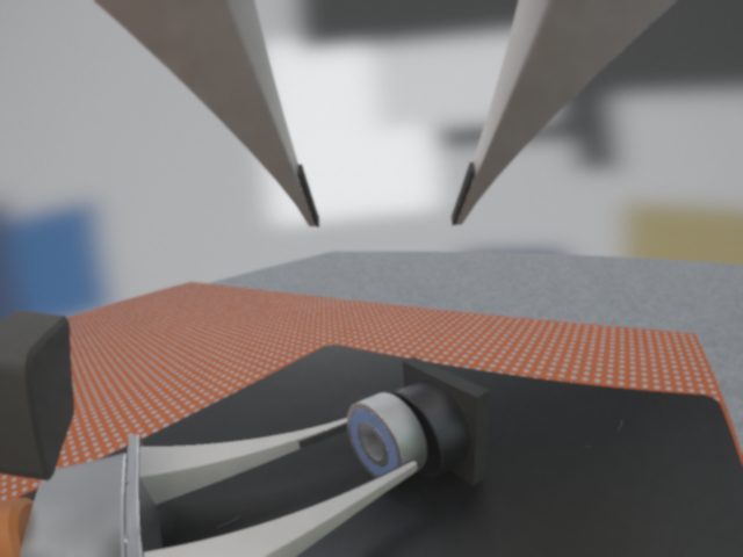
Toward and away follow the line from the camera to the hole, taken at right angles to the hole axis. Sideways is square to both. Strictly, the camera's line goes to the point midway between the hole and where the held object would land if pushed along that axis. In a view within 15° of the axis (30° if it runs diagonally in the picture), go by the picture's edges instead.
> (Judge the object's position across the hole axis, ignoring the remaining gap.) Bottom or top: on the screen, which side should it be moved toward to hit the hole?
bottom
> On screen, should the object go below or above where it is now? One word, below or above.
below
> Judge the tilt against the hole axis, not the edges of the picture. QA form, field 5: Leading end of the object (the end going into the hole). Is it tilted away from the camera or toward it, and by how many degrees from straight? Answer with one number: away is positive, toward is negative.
6.1°
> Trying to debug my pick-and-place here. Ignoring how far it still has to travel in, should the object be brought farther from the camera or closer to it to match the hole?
Closer
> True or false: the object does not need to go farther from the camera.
True
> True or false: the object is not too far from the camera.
False
